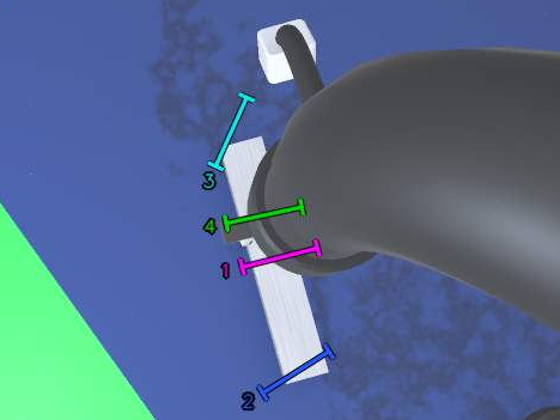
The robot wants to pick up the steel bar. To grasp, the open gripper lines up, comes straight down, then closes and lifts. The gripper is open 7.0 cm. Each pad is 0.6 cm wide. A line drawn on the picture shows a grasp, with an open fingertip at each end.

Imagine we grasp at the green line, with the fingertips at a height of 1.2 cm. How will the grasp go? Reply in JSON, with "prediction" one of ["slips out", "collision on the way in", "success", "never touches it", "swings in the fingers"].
{"prediction": "swings in the fingers"}
